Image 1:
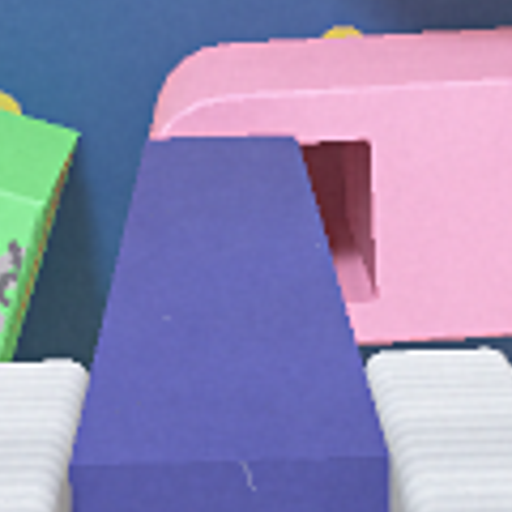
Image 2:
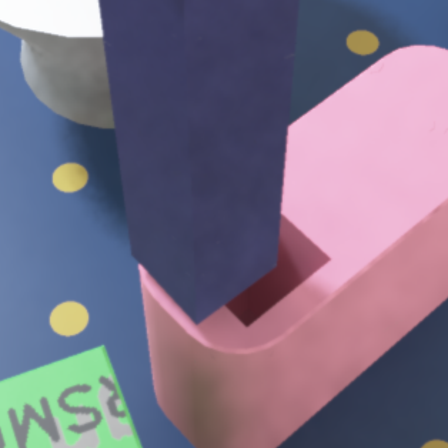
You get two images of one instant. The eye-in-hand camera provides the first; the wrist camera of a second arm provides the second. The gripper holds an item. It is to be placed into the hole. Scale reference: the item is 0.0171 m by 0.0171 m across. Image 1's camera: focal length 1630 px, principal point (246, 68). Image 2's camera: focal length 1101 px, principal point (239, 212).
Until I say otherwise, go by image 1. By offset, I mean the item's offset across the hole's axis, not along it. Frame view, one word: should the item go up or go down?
down

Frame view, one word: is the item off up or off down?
up
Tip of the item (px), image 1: (223, 209)
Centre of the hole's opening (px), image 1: (290, 225)
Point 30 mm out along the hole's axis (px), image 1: (304, 293)
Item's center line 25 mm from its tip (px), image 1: (224, 263)
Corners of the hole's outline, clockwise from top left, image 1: (202, 148), (369, 138), (377, 301), (212, 310)
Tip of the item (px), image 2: (203, 260)
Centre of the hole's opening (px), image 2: (250, 255)
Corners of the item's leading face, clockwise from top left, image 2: (131, 255), (210, 200), (276, 266), (196, 325)
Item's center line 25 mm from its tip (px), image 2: (201, 174)
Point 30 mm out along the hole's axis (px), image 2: (255, 151)
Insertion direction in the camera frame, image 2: [-0.01, 0.54, 0.84]
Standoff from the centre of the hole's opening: 3.1 mm
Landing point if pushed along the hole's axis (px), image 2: (204, 269)
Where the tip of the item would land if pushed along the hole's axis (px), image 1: (222, 203)

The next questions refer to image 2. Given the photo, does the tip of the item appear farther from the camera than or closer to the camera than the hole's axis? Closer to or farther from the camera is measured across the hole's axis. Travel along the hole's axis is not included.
Closer

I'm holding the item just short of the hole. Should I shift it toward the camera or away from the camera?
I should shift it away from the camera.
